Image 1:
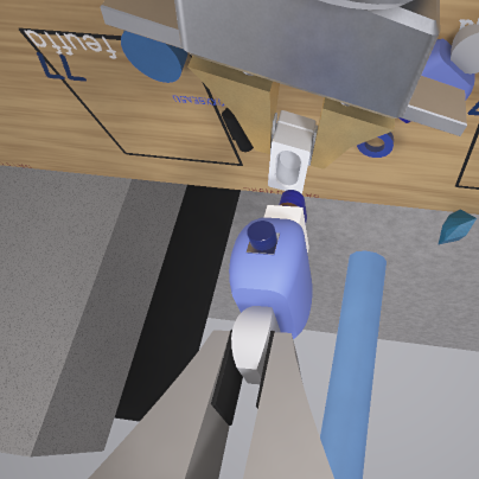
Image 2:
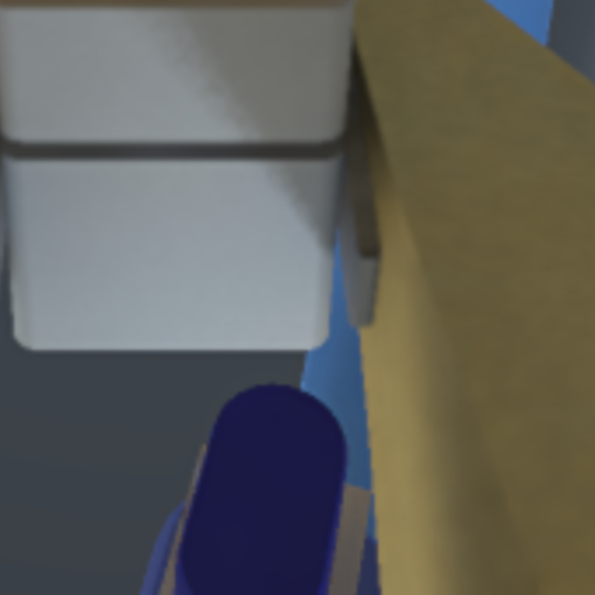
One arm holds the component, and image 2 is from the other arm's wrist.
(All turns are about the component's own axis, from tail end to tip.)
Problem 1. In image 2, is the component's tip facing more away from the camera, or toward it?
Toward
